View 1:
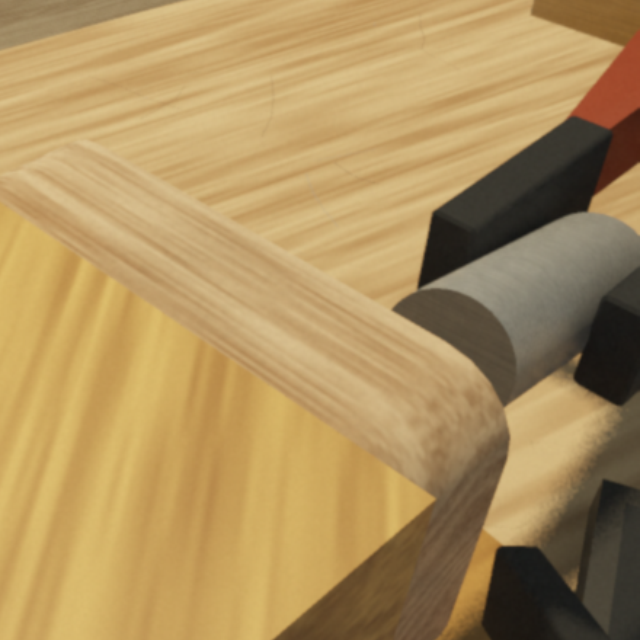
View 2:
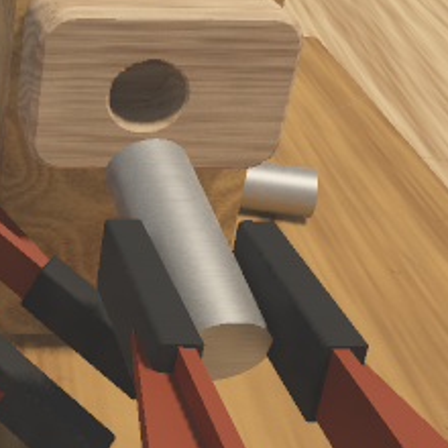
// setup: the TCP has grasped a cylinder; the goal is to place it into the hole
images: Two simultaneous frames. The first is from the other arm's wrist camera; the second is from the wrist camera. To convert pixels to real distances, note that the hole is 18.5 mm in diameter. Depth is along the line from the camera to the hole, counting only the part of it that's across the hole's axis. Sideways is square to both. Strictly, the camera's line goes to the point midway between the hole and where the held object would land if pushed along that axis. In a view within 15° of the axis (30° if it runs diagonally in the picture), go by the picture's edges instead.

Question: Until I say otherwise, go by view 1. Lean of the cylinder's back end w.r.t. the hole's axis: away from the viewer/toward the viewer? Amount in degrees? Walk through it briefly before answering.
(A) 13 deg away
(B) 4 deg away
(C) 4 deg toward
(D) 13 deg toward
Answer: Tip at (444, 358)
30 mm back along its center line: (549, 295)
If it were straight, that would be at (576, 257)
The difference has a component of 41.8 px away from the viewer
At about 6.07 px/mm, that's 41.8 / 6.07 = 6.9 mm
Its back end leans asin(6.9 / 30) = 13° that way, so its tip points toward the viewer
Final answer: A

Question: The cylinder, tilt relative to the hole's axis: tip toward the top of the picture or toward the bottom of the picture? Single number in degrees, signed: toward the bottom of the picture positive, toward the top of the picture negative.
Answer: -4

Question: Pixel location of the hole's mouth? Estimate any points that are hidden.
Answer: (270, 395)

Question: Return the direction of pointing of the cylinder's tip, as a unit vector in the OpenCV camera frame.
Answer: [-0.72, 0.28, -0.63]

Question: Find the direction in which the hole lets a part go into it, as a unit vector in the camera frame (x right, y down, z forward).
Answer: [-0.77, 0.44, -0.46]

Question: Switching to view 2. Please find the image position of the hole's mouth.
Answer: (148, 96)

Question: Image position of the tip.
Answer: (146, 168)

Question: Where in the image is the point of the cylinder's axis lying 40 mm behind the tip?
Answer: (212, 331)

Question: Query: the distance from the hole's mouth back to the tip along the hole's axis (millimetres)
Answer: 24.4 mm

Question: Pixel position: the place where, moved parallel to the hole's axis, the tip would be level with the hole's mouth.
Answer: (116, 113)

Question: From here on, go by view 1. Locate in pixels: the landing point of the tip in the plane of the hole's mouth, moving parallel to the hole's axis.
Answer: (313, 457)
